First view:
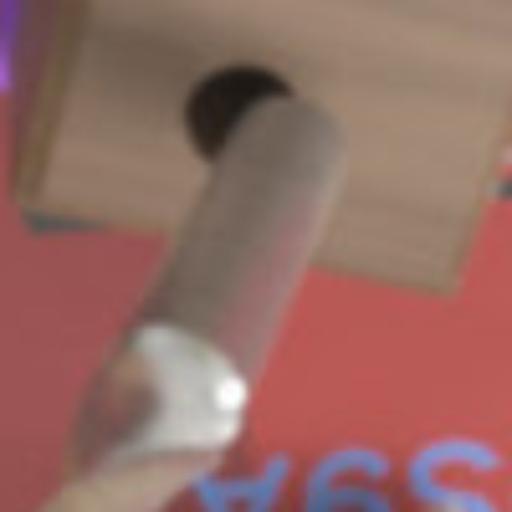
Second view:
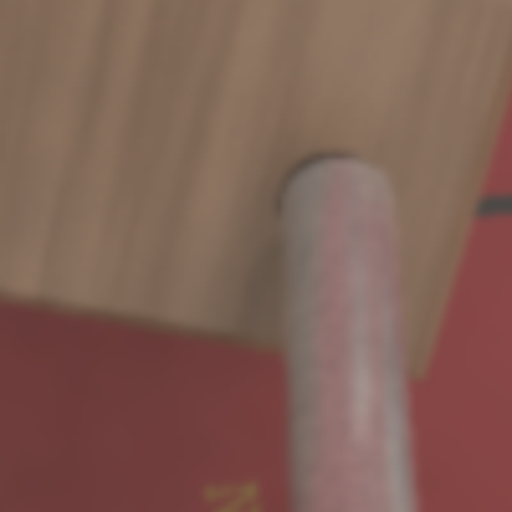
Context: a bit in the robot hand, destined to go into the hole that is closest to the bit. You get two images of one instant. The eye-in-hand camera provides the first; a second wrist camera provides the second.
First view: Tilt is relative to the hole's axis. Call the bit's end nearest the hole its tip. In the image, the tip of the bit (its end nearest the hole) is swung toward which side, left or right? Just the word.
right
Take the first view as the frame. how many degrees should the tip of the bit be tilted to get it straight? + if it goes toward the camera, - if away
+8°
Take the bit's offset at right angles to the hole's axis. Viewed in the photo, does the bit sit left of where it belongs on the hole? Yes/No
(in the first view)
No
